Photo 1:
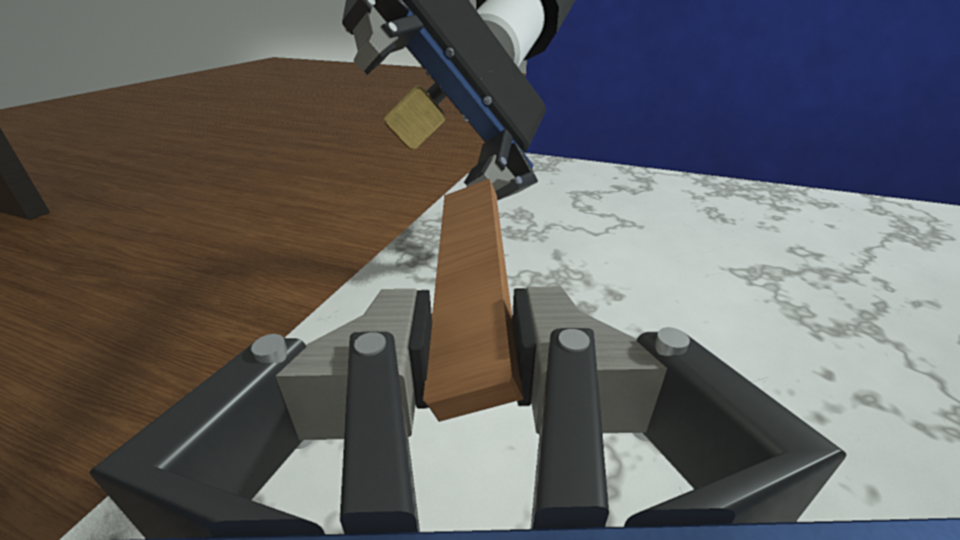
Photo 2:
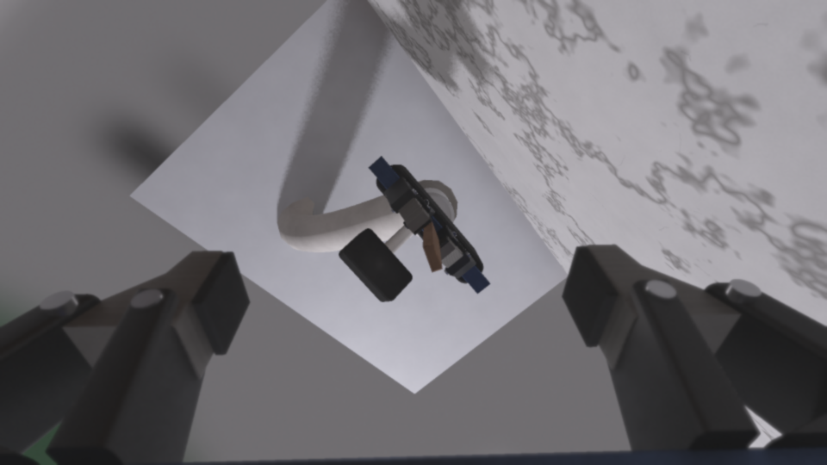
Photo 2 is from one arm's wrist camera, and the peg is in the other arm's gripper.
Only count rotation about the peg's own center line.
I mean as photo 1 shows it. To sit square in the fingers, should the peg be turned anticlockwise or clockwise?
clockwise
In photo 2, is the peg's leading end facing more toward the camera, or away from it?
toward
